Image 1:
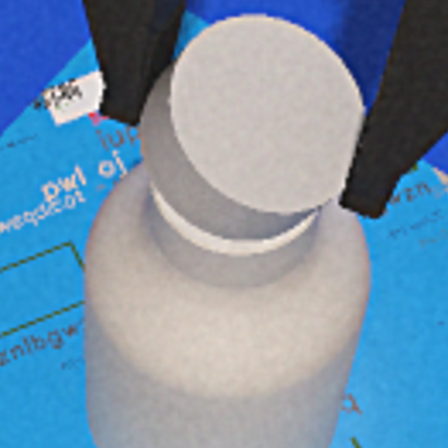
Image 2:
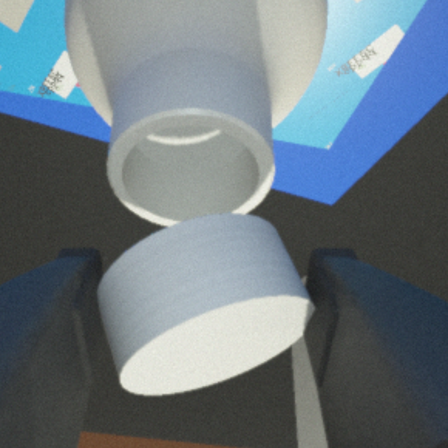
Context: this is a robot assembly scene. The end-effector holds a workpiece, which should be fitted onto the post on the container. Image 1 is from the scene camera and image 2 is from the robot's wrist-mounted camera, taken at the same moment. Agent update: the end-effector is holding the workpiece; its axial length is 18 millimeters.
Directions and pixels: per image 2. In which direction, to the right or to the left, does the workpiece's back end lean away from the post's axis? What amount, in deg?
right, 20°
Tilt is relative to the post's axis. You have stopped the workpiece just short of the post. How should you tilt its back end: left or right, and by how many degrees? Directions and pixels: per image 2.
Left, 20°
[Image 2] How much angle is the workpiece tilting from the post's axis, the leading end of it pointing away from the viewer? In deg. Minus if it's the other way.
+1
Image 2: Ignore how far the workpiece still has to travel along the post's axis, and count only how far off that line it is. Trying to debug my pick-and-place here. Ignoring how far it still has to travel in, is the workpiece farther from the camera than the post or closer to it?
Farther
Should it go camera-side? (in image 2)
Yes.
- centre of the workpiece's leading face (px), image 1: [234, 145]
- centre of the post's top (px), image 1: [237, 174]
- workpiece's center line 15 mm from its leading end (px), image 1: [264, 117]
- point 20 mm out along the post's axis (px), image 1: [243, 124]
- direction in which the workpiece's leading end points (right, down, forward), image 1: [-0.31, 0.36, 0.88]
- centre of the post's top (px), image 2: [190, 180]
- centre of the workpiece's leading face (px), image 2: [189, 277]
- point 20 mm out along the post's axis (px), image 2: [187, 260]
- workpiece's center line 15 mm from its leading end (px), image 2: [213, 340]
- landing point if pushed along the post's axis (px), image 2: [191, 197]
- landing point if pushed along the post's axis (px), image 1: [228, 196]
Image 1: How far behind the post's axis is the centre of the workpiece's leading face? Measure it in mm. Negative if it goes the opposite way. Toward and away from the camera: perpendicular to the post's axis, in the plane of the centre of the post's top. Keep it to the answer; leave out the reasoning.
-5.2
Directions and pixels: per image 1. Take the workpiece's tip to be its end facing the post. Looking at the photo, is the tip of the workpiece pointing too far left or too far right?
It's pointing too far left.
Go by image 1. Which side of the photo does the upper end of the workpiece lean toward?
The right.
